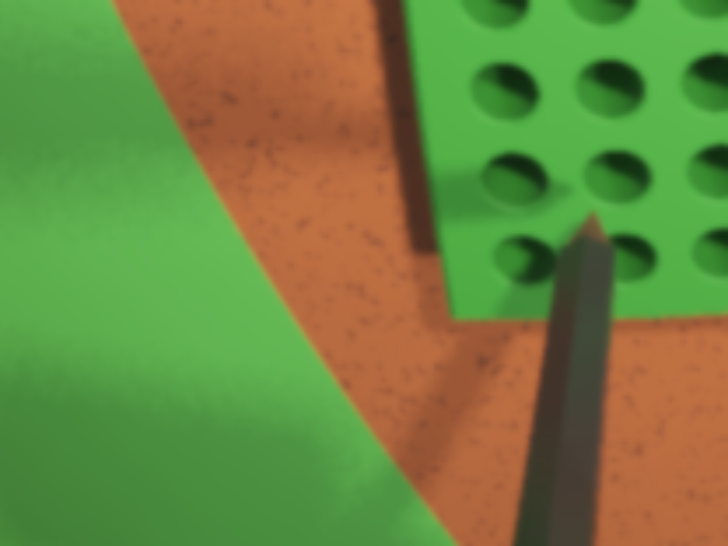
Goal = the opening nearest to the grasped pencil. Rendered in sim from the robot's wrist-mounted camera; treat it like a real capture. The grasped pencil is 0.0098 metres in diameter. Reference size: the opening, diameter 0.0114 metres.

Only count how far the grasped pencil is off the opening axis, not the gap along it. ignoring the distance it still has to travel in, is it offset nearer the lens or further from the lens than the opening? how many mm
further from the lens, 2 mm

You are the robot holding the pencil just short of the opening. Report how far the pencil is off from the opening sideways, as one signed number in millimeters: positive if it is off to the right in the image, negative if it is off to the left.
-3 mm

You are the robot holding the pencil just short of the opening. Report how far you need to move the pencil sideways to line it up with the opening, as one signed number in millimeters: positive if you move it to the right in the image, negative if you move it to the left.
+3 mm
